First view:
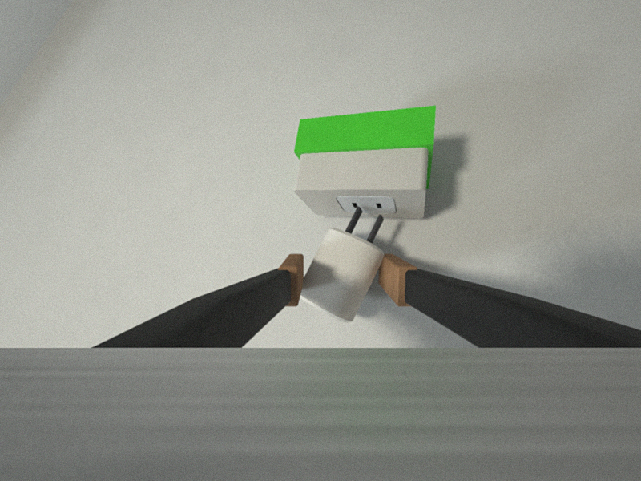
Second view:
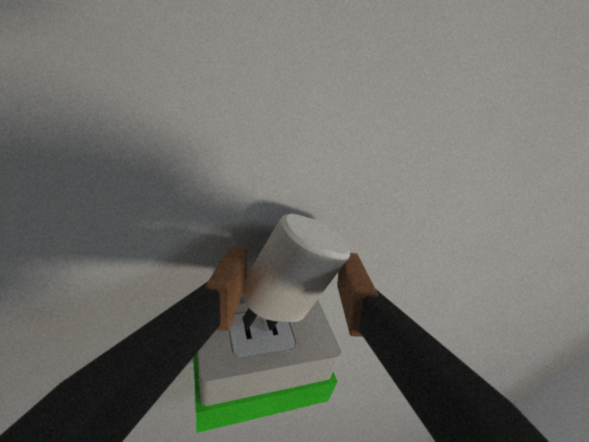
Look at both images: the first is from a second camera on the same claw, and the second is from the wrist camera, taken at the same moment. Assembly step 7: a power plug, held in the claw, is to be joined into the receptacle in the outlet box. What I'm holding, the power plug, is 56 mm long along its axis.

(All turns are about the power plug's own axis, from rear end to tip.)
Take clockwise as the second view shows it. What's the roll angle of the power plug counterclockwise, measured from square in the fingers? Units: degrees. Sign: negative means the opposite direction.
24.5
